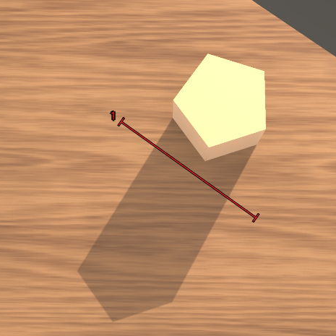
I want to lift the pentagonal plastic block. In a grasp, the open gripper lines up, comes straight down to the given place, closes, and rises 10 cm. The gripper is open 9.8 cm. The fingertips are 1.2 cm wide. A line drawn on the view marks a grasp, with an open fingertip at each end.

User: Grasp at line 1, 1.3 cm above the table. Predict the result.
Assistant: A finger catches its edge, and pushes it aside.
